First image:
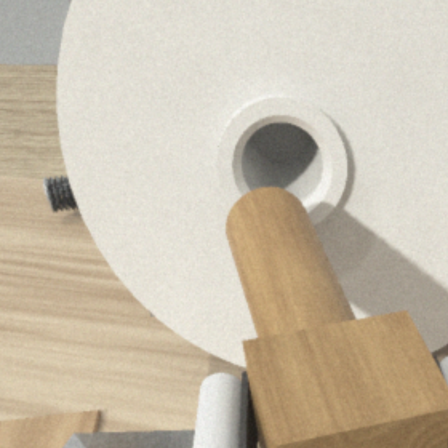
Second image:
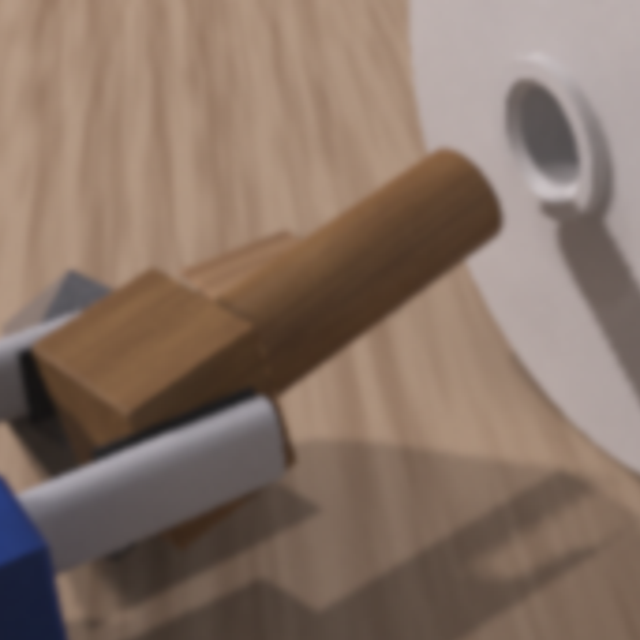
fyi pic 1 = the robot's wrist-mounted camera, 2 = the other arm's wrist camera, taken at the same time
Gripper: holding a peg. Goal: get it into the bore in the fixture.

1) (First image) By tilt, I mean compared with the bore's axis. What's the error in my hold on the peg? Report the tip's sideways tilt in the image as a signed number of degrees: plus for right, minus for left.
-11.0°

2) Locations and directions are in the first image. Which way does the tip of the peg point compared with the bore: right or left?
Left

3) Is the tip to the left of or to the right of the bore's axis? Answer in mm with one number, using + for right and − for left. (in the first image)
-3

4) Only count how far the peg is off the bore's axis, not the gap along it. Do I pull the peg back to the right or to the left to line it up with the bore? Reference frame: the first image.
right

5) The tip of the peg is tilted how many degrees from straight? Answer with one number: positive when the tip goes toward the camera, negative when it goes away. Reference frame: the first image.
+8.4°

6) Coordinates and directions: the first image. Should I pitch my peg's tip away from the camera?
Yes.

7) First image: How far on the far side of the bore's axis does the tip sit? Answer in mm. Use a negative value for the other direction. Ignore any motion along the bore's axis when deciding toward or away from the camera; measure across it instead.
7

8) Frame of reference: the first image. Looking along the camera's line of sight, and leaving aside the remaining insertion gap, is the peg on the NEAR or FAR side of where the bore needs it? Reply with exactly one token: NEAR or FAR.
FAR
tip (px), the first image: [267, 227]
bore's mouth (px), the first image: [282, 169]
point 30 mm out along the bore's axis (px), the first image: [286, 233]
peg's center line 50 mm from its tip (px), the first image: [342, 421]
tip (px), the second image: [465, 194]
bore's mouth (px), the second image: [540, 140]
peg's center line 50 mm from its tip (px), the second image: [179, 395]
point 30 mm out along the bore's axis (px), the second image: [355, 205]
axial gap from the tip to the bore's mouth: 11 mm
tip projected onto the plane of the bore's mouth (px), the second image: [528, 171]
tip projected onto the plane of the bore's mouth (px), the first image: [267, 205]
